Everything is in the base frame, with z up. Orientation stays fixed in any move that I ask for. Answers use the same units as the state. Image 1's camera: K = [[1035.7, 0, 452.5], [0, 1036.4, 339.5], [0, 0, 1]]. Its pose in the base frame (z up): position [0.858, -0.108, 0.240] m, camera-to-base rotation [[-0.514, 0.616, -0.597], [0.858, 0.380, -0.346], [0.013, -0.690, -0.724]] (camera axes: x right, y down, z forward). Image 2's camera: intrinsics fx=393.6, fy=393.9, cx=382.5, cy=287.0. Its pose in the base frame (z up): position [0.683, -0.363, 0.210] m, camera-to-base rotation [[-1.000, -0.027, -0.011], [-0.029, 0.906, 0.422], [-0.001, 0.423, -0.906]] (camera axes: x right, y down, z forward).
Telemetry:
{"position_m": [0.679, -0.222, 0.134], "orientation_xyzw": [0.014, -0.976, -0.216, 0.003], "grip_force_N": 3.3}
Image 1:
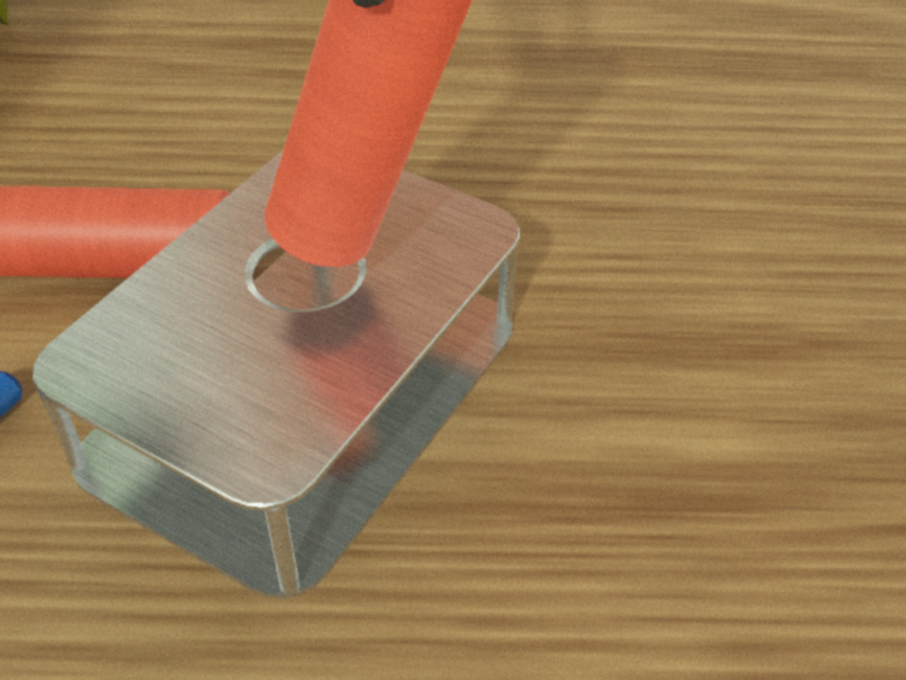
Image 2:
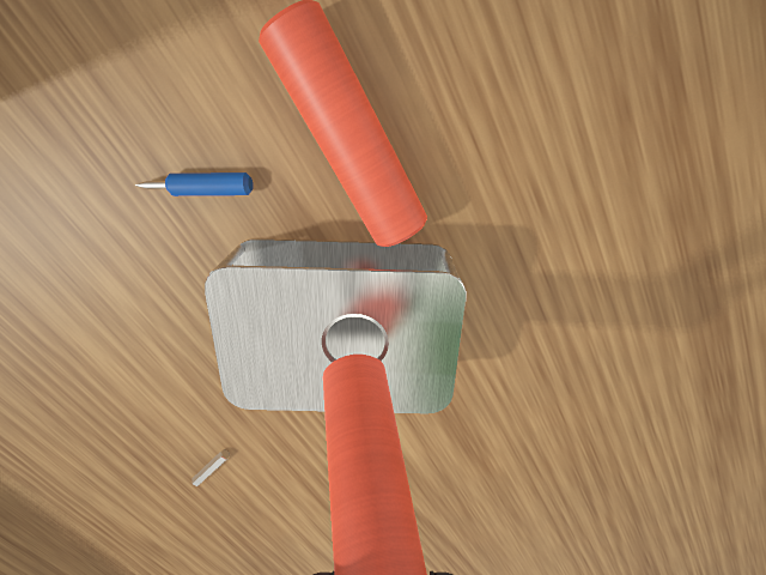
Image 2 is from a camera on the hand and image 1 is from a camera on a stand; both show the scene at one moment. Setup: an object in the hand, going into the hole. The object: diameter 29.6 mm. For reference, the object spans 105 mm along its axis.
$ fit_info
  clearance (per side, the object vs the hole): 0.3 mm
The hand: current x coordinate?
0.679

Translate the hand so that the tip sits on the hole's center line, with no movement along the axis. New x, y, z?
[0.679, -0.227, 0.134]
